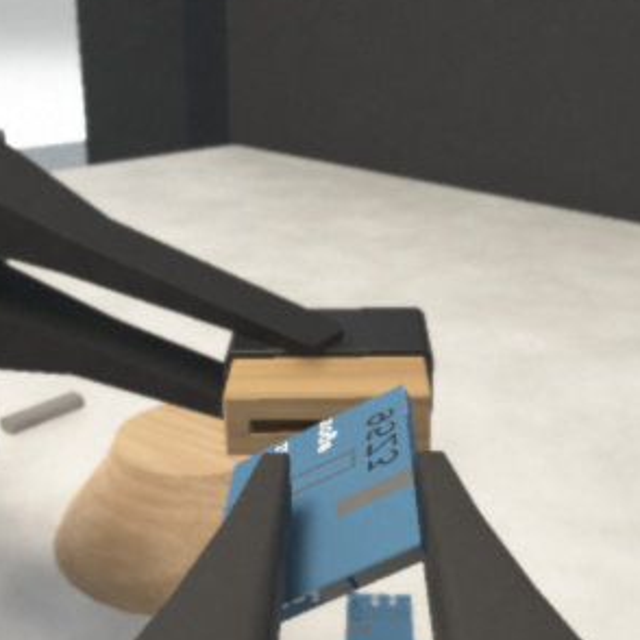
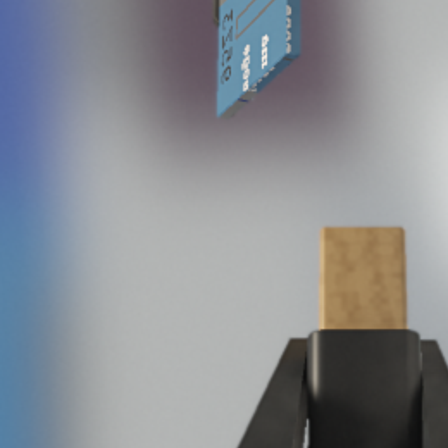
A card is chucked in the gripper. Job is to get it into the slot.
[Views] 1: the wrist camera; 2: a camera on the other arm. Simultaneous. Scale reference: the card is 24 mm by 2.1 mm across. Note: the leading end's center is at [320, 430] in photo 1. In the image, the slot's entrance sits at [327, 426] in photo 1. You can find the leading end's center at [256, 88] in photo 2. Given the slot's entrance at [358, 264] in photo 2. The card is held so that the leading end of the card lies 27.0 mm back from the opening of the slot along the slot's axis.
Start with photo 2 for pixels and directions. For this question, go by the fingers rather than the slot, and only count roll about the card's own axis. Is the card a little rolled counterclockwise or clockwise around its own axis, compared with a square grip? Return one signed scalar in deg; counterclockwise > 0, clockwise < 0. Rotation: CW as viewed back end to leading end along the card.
28
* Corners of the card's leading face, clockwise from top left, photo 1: [234, 463], [402, 383], [410, 396], [243, 476]
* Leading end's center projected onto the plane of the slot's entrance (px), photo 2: [252, 264]
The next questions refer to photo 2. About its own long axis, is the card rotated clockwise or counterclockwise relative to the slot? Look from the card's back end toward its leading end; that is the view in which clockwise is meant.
Counterclockwise
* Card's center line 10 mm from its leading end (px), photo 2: [257, 27]
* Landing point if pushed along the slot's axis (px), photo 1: [325, 342]
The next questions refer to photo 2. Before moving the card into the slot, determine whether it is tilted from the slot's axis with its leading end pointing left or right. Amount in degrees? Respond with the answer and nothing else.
0°
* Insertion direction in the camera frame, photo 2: [0.02, 0.95, -0.31]
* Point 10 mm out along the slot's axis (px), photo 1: [326, 460]
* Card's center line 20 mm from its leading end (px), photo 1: [315, 525]
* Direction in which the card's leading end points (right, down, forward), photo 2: [0.03, 0.95, -0.31]
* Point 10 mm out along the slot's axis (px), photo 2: [357, 197]
